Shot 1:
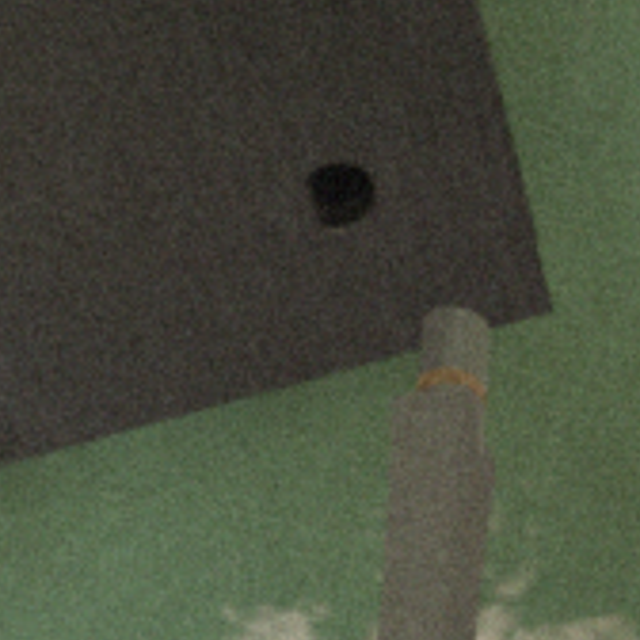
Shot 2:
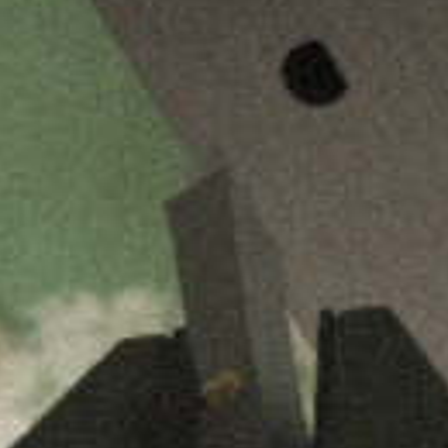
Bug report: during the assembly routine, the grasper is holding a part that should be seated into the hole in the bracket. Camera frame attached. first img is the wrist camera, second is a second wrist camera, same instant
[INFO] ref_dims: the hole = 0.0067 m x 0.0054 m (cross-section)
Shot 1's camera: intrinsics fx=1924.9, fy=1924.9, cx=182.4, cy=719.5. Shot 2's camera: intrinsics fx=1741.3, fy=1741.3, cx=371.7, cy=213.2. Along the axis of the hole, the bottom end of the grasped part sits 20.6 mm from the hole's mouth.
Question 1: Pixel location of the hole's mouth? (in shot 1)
[337, 197]

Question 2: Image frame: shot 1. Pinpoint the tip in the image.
[452, 335]

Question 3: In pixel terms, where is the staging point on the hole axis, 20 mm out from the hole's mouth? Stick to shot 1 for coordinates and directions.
[350, 331]

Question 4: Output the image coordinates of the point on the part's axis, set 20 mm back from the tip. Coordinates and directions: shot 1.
[438, 501]

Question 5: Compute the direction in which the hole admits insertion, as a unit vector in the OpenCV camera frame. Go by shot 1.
[0.00, -0.74, 0.67]

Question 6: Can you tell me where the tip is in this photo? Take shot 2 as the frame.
[216, 173]

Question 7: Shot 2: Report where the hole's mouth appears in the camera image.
[316, 73]

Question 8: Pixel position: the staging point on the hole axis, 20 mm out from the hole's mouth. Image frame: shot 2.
[309, 157]

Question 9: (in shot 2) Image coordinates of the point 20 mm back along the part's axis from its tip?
[229, 265]

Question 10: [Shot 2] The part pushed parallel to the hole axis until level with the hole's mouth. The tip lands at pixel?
[232, 86]

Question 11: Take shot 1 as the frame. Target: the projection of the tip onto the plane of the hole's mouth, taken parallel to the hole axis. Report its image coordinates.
[431, 196]
